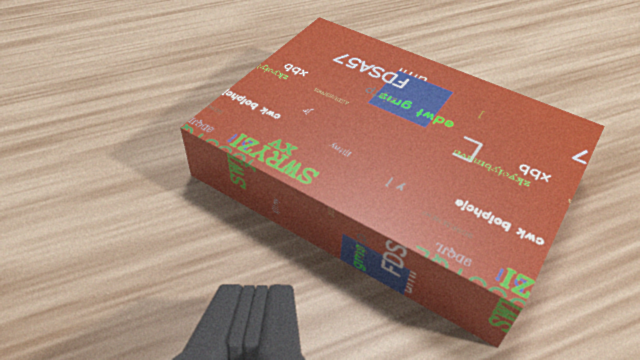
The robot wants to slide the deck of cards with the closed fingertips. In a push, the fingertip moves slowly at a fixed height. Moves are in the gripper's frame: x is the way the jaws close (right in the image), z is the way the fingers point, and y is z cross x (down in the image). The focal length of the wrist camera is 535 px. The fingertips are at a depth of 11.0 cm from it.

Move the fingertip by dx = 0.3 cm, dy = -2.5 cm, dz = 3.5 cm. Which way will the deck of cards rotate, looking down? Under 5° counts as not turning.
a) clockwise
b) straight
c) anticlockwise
a

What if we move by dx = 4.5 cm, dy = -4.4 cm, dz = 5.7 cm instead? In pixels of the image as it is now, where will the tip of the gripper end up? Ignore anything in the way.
[428, 85]

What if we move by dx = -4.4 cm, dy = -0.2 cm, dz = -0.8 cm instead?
[20, 318]

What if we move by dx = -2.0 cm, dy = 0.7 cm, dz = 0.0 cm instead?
[162, 341]
